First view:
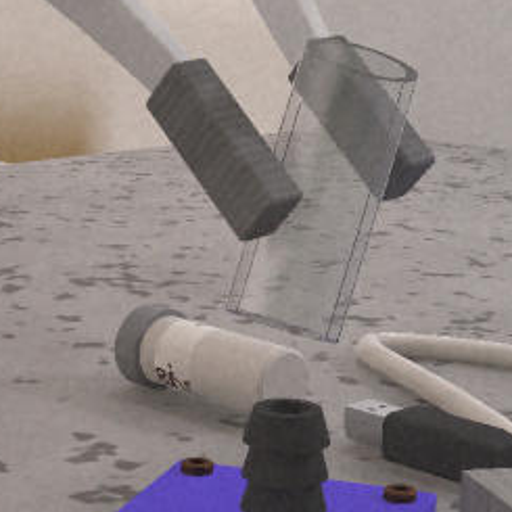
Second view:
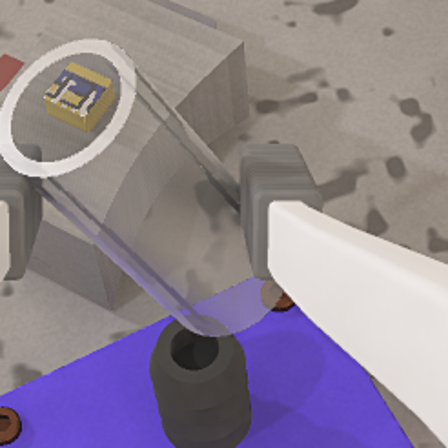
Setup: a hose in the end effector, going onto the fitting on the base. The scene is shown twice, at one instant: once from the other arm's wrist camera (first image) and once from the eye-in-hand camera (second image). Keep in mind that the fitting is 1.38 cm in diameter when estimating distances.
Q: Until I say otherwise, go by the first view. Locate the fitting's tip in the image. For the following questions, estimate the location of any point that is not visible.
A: (287, 407)
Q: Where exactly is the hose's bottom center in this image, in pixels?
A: (281, 326)
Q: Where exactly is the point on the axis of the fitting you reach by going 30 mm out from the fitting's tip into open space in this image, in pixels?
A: (296, 216)
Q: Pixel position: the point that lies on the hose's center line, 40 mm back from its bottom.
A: (357, 74)
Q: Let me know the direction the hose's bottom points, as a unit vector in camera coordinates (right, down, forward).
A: [-0.29, 0.95, -0.08]
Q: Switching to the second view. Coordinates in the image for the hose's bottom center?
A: (229, 275)
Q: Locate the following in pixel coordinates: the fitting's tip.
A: (194, 348)
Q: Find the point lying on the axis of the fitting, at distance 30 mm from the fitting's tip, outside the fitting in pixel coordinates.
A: (174, 235)
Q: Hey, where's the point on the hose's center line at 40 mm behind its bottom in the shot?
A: (74, 116)
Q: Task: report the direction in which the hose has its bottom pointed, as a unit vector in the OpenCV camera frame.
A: [0.47, 0.48, 0.74]
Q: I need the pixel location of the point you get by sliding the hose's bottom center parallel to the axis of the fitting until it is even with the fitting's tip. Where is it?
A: (235, 326)
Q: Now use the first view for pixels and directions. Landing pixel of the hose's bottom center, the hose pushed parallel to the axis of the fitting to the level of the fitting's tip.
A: (277, 418)
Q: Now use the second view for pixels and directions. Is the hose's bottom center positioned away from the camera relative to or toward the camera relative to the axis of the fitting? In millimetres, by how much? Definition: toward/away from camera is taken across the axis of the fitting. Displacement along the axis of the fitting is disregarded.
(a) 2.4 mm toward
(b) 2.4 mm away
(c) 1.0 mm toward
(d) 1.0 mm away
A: b
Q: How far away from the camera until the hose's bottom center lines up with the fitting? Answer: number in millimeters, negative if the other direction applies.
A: -2.4
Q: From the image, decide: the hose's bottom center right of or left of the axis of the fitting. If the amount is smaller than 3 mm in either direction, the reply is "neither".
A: Right
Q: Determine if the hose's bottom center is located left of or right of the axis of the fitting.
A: Right
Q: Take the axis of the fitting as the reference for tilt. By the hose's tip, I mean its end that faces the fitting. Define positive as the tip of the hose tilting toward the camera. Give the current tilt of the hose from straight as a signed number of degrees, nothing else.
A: 3
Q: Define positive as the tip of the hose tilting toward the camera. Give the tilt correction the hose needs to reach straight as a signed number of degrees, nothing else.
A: -3
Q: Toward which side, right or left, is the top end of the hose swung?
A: left
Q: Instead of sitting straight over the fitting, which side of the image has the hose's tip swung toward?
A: Right
